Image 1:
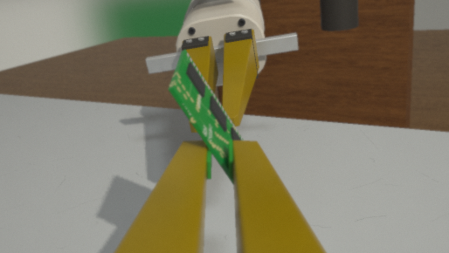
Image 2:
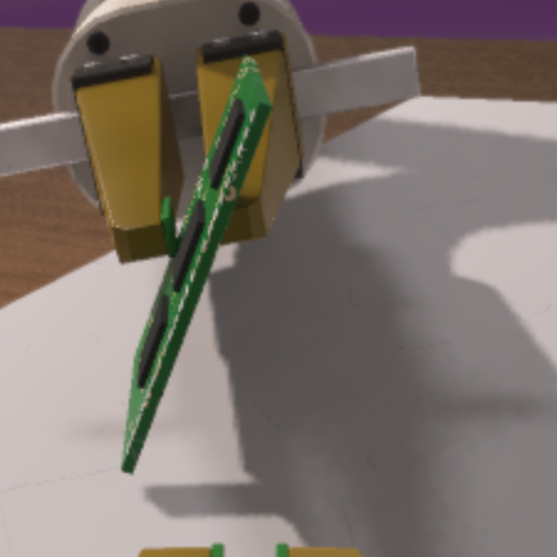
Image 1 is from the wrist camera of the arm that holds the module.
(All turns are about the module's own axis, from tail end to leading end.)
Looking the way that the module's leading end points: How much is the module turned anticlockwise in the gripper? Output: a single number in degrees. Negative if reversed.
31

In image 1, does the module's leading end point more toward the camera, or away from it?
Away

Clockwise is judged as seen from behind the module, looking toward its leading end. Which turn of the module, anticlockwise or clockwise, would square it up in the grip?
Clockwise
